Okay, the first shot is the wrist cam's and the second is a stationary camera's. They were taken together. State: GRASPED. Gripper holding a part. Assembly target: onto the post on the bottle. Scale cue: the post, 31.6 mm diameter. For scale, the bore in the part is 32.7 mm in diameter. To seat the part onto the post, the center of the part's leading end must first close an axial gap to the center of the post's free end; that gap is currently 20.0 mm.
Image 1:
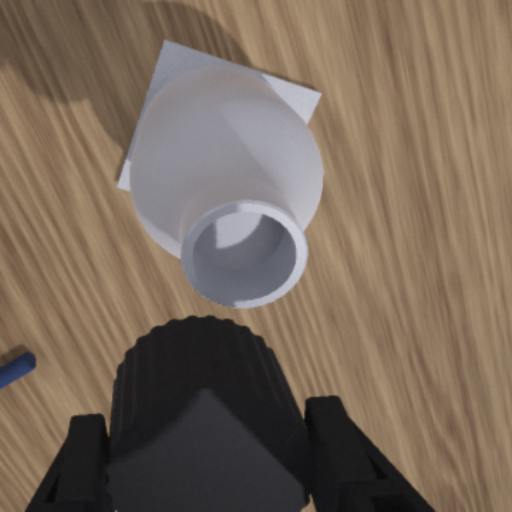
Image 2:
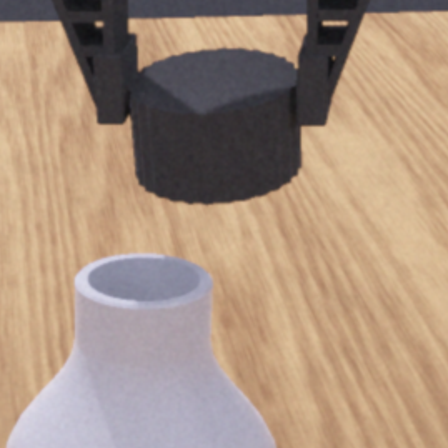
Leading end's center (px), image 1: (198, 390)
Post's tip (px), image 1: (244, 258)
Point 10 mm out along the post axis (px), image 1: (250, 282)
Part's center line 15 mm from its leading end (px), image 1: (207, 446)
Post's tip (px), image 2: (143, 278)
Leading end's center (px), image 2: (218, 168)
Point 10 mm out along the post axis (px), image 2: (144, 237)
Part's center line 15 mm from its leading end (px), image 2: (214, 106)
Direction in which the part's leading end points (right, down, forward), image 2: [0.10, 0.81, 0.57]
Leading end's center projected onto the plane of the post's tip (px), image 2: (215, 249)
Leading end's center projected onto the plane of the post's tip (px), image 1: (194, 328)
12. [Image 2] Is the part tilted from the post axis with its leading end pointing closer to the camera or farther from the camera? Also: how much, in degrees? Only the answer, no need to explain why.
5.8 deg farther
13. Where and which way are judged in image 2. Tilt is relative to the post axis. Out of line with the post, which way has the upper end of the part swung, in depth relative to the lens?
Toward the lens
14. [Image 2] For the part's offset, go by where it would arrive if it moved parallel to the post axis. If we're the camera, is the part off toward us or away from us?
away from us
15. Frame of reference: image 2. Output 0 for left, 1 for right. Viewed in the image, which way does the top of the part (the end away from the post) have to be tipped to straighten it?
1
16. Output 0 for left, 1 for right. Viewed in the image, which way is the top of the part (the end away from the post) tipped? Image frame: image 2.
0
